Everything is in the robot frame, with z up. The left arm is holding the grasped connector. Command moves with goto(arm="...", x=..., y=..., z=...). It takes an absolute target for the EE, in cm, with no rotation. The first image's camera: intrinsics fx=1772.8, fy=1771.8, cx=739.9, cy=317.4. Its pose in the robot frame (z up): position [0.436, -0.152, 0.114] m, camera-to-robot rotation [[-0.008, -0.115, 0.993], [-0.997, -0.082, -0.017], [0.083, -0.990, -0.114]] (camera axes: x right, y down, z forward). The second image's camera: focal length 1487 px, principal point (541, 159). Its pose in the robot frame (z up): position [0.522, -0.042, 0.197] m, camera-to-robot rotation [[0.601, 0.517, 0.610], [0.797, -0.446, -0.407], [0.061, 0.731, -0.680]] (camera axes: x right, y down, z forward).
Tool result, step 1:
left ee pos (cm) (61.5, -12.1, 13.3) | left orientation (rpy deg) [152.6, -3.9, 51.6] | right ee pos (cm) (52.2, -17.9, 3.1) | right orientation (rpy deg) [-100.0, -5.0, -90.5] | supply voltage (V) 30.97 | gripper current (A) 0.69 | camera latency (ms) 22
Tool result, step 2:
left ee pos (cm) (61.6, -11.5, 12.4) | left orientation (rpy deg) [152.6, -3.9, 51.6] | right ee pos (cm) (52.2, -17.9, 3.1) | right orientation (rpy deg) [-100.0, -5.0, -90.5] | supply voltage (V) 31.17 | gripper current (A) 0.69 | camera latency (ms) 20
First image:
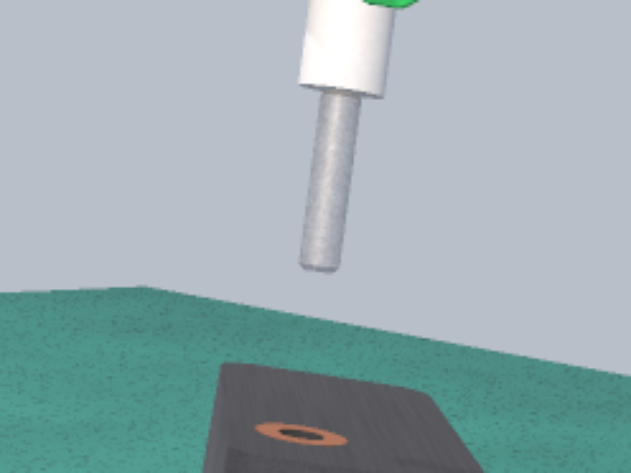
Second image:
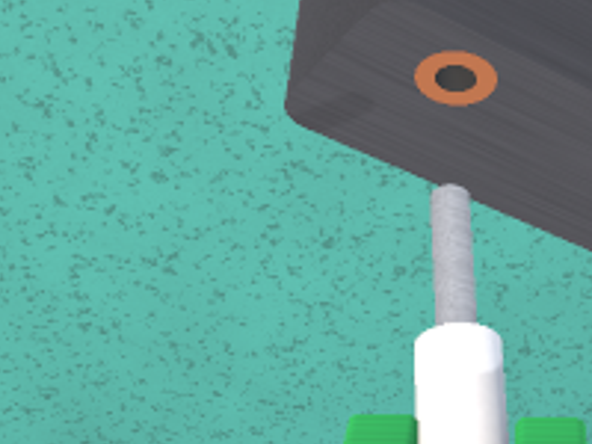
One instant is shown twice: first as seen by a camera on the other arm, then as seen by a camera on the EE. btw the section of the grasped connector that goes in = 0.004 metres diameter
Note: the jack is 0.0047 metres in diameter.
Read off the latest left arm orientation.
[152.6, -3.9, 51.6]
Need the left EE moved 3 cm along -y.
goto(arm="left", x=61.6, y=-14.5, z=12.4)
